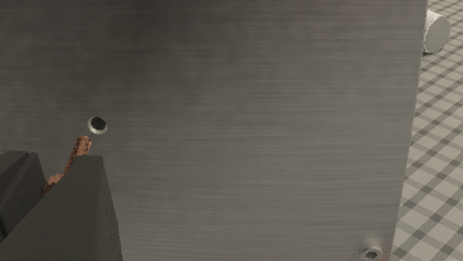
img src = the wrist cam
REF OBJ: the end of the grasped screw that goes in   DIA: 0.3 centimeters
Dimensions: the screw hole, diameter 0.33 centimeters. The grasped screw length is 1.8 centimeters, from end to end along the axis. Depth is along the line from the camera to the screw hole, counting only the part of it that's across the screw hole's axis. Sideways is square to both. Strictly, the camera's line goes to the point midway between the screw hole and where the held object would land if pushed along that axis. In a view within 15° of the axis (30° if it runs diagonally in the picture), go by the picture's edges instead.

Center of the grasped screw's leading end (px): (83, 141)
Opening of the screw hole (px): (97, 125)
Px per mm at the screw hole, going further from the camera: 3.8
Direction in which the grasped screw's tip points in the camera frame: [-0.13, -0.36, 0.92]
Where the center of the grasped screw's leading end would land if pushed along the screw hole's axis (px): (96, 120)

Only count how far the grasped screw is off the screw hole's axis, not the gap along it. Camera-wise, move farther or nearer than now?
Farther

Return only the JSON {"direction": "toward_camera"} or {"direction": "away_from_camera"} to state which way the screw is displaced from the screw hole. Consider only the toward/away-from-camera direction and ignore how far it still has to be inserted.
{"direction": "toward_camera"}

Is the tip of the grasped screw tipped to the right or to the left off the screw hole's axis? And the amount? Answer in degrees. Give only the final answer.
Left, 5°

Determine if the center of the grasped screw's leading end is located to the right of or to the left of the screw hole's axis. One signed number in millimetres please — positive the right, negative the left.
-0.7

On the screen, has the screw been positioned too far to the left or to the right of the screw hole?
It has been positioned too far to the left.

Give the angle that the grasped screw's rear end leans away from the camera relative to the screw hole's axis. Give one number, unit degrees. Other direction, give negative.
-6
